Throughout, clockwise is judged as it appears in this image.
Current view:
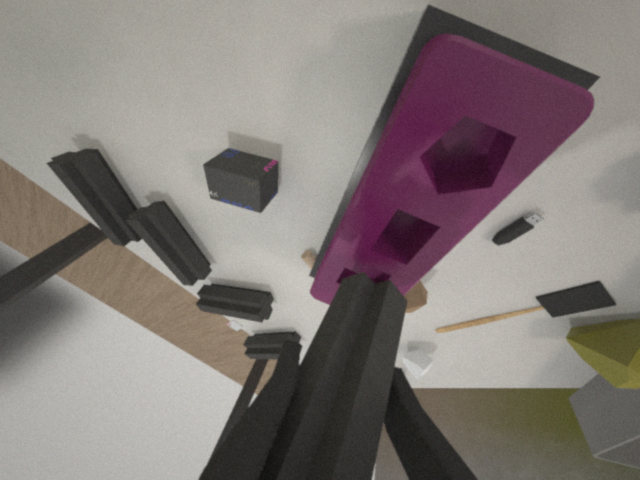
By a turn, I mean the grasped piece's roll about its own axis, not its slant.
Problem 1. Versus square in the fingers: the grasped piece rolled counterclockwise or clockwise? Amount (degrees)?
Clockwise, 27 deg
